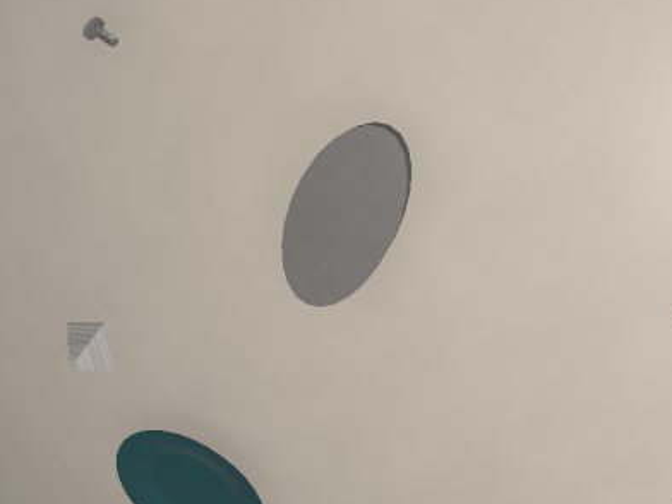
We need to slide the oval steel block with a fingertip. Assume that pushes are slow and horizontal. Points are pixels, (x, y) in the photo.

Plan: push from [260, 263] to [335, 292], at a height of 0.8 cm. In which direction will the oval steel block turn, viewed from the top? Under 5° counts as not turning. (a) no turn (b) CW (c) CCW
c

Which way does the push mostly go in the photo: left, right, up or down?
right
